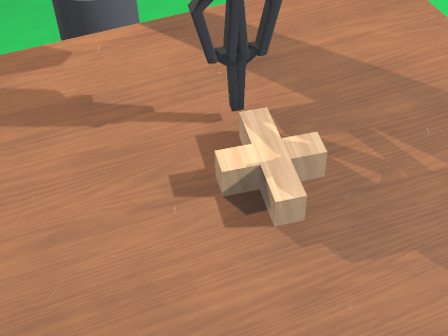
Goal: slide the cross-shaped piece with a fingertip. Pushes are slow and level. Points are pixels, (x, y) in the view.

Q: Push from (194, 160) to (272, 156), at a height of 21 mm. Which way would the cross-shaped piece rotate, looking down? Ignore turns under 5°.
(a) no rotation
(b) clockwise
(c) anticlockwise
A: a
